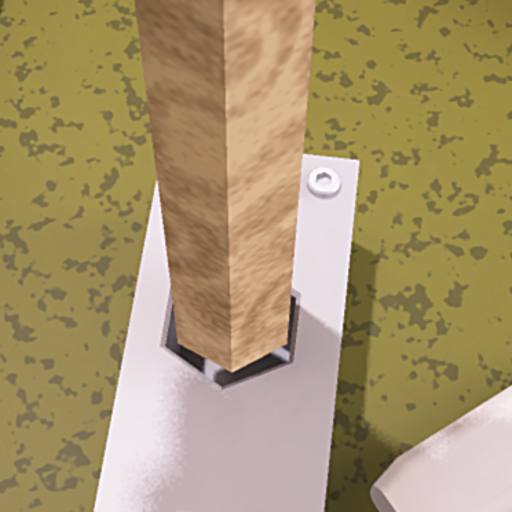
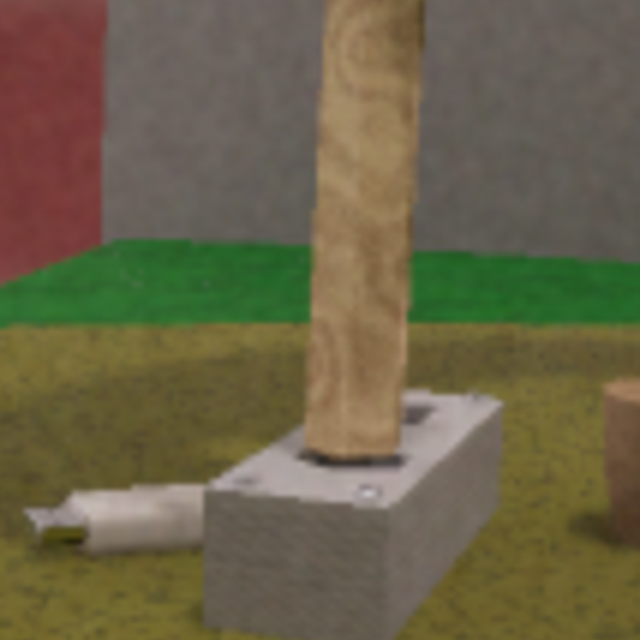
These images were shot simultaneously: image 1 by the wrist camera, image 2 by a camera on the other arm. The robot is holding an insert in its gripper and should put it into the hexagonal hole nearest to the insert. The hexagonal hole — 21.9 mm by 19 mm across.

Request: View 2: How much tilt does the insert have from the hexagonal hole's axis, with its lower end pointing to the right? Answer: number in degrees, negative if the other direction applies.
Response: -1
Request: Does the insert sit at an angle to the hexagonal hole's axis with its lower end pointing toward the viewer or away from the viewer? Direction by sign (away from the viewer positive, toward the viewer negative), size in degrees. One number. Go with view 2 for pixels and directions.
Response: 0
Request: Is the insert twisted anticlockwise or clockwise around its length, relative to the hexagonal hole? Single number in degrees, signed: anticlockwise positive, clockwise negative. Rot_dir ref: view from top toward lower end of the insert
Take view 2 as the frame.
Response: 7
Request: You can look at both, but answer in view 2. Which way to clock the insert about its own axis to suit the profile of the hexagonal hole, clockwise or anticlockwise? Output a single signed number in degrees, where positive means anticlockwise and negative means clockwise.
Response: -7
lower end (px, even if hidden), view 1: (232, 318)
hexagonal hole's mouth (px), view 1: (231, 320)
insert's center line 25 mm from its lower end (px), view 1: (231, 236)
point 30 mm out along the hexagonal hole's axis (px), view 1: (231, 218)
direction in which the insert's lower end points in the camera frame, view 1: [0.00, 0.41, 0.91]
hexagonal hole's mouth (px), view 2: (354, 456)
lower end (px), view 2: (353, 449)
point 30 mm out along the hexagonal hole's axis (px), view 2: (360, 295)
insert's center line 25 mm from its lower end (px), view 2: (359, 316)
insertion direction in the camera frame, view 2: [-0.05, 0.96, 0.28]
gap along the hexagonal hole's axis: 1 mm
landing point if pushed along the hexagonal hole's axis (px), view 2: (353, 456)
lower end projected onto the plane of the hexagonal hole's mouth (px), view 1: (232, 321)
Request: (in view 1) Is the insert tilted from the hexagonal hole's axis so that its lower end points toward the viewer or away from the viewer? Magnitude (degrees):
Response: away, 1°
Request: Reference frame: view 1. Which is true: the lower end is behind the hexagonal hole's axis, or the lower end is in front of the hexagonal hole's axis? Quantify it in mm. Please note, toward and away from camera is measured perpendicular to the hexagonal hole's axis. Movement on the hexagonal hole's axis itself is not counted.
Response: 0 mm
